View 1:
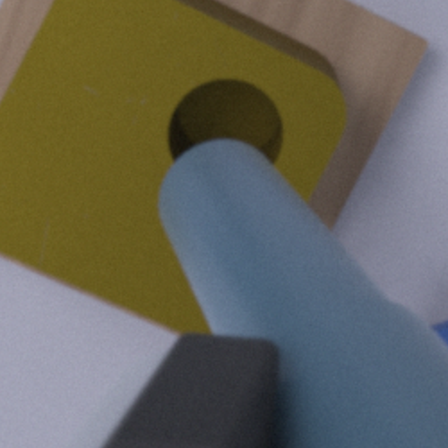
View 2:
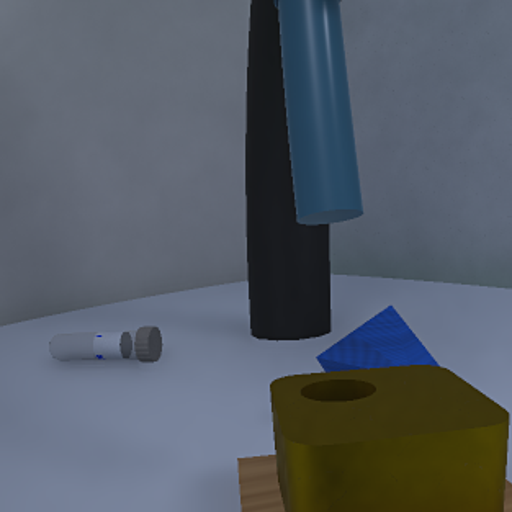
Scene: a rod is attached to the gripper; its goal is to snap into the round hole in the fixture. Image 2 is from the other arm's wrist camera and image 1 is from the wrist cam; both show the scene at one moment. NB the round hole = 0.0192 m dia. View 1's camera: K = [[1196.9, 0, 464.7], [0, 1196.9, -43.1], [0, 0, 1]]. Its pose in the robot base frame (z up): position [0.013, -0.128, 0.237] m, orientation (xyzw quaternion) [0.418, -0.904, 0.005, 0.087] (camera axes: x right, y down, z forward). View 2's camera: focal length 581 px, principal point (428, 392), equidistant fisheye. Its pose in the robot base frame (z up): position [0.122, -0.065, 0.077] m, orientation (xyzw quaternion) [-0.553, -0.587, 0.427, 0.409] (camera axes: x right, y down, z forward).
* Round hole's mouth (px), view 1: (225, 134)
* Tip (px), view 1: (219, 198)
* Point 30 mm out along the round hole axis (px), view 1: (218, 179)
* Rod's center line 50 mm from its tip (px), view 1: (317, 347)
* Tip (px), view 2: (330, 217)
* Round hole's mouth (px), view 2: (338, 389)
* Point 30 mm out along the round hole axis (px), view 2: (334, 269)
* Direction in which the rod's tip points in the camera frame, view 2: [0.13, 0.98, 0.12]
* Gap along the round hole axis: 42.6 mm
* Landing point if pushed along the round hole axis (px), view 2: (334, 389)
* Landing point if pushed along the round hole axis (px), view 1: (230, 131)
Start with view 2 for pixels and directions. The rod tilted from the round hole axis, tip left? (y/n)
No
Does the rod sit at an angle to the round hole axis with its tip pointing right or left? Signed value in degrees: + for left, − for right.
-6
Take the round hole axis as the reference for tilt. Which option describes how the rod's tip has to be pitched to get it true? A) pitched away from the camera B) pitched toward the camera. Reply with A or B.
A
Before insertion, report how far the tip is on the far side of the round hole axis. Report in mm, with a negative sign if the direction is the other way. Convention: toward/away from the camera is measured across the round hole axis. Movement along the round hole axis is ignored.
+0.3
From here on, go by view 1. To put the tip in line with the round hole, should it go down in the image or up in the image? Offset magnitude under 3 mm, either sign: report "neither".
neither
